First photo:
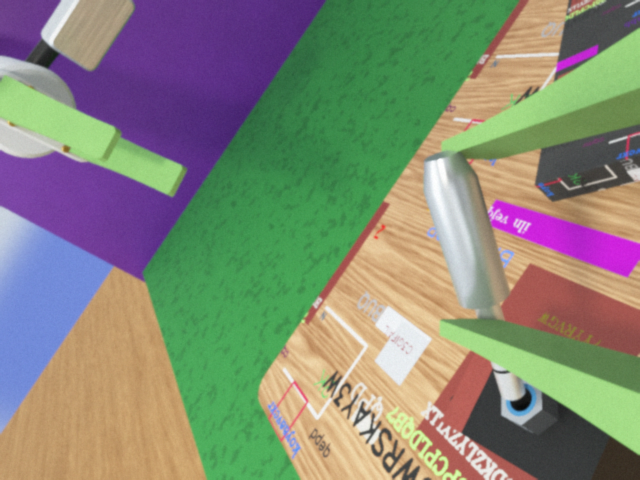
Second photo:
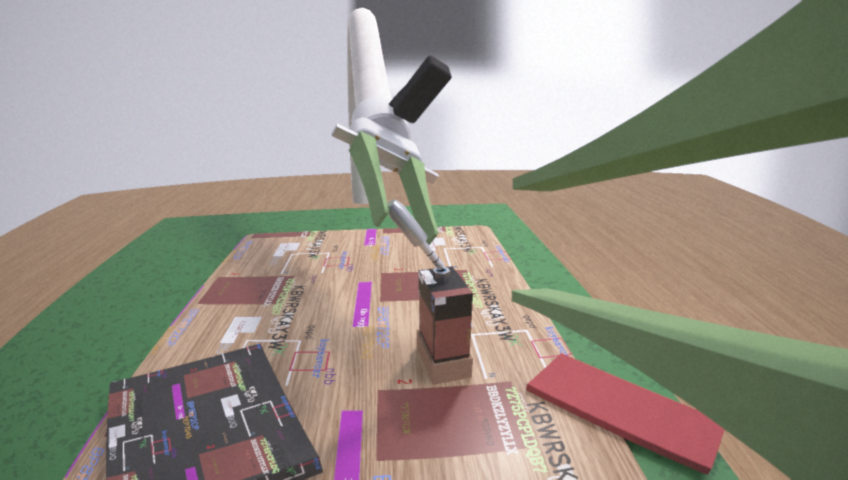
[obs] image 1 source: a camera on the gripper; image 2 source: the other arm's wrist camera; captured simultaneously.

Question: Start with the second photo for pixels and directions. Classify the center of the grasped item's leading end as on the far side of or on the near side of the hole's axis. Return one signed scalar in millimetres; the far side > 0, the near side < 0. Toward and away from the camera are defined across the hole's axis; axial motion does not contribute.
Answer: -1
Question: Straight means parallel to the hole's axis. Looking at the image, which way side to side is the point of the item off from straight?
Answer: Right
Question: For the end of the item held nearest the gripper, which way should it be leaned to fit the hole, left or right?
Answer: right
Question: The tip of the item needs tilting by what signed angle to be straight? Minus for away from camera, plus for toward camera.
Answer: +13°
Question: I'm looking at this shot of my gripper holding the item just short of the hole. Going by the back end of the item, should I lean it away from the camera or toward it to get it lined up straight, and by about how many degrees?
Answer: Away from the camera, 13°
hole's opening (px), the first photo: x=520, y=399
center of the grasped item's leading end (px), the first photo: x=513, y=395
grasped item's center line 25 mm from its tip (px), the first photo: x=489, y=313
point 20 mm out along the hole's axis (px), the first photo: x=474, y=369
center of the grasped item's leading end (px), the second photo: x=441, y=267
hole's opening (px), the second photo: x=441, y=270
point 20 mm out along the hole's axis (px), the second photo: x=441, y=246
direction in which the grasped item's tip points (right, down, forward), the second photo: [0.55, 0.70, 0.45]
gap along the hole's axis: 2 mm
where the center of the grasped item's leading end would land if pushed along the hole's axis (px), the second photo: x=441, y=270
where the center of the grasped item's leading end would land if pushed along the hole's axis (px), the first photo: x=519, y=398
